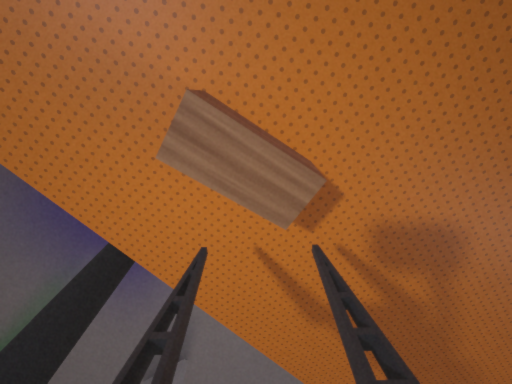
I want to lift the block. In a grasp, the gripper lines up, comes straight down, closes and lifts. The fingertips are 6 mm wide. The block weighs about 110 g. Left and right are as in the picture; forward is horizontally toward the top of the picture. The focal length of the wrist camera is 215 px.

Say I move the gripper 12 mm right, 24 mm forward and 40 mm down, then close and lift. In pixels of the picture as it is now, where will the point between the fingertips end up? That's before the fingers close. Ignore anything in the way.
(274, 191)

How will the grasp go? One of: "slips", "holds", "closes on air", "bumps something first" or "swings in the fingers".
slips

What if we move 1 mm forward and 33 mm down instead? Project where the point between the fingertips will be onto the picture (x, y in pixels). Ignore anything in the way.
(258, 221)

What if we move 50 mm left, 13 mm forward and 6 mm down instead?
(184, 227)

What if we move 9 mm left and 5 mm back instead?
(245, 254)

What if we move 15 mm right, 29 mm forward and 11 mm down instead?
(281, 202)

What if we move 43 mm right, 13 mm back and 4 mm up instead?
(322, 268)

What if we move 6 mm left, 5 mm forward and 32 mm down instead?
(251, 217)
